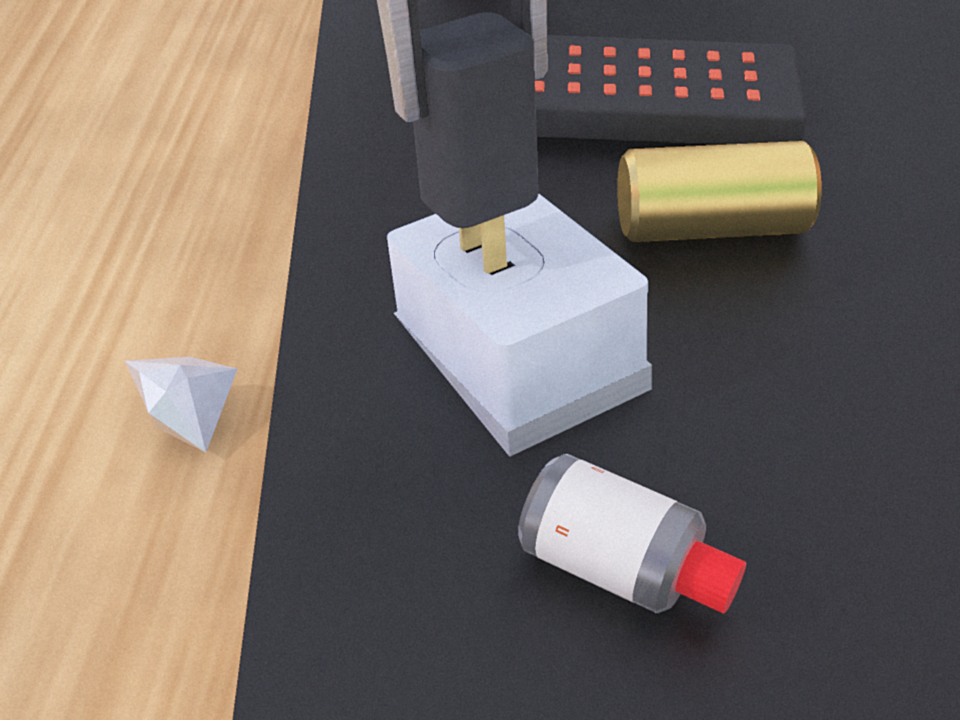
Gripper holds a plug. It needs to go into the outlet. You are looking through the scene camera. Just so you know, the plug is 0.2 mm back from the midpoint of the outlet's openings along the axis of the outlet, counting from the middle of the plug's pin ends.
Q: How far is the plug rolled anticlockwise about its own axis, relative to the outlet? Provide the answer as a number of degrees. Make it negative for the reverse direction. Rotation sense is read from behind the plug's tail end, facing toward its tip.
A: -1
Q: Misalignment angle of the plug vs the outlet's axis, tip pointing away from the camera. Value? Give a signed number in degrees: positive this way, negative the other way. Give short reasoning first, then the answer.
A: If it were straight, the plug would be seen about 55° from end-on
It's seen about 55° from end-on
Its tail end leans 55 - 55 = 0°
Final answer: 0
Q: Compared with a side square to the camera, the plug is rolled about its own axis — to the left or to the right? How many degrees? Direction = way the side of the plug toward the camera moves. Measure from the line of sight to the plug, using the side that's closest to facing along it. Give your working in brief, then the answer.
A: Across its tip, its midline runs from [473, 262] to [493, 254]
Square to the camera, that would run from [471, 259] to [495, 257]
So it's rolled about 28° to the right
Final answer: Right, 28 degrees
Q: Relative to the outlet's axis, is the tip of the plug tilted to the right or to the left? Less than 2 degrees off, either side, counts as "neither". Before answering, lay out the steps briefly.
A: Tip at [483, 258]
50 mm back along its center line: [472, 89]
If it were straight, that would be at [469, 90]
The difference has a component of 3.2 px to the right
At about 4.09 px/mm, that's 3.2 / 4.09 = 0.8 mm
Its tail end leans asin(0.8 / 50) = 1° that way, so its tip points to the left
Final answer: neither
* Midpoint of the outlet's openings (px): [488, 257]
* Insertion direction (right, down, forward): [0.07, 0.77, 0.63]
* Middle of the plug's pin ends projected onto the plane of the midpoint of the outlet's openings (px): [483, 259]
